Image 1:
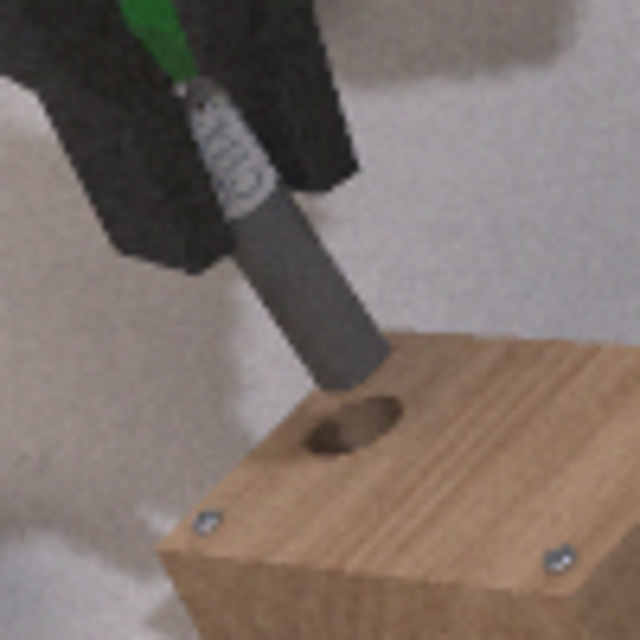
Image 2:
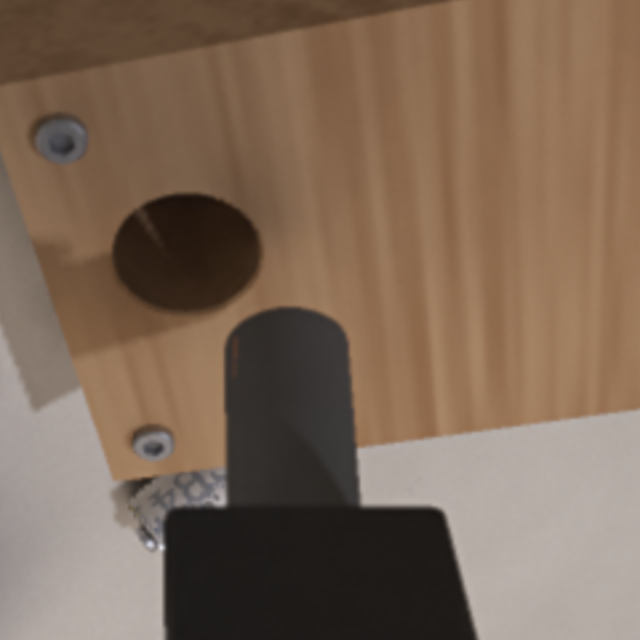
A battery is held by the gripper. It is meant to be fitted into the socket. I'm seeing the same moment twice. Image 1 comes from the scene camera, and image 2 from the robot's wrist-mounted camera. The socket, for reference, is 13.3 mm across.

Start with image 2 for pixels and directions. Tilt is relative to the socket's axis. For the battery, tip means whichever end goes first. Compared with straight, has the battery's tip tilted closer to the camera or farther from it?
Closer to the camera.
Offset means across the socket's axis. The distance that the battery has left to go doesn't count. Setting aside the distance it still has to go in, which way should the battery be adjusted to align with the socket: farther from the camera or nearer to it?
Nearer
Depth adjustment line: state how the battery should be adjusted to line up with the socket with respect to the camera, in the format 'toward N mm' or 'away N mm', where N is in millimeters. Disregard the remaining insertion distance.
toward 1.1 mm
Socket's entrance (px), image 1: (354, 424)
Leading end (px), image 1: (354, 367)
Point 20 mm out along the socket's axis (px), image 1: (292, 299)
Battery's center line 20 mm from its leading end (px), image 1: (276, 248)
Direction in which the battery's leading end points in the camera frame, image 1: [0.47, 0.72, 0.51]
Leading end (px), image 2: (286, 346)
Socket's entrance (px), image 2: (185, 256)
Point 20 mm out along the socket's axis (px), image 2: (187, 412)
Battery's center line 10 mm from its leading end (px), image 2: (290, 439)
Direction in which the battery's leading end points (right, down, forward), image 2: [0.03, -0.82, 0.58]
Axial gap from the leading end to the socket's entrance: 0.0114 m
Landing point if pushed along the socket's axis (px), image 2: (279, 261)
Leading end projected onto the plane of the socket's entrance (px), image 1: (389, 438)
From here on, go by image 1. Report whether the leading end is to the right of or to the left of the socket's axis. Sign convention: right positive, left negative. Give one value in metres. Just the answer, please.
0.0032
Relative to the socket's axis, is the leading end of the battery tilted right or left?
Right
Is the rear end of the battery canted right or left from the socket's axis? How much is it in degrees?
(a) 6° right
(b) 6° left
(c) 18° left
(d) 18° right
b
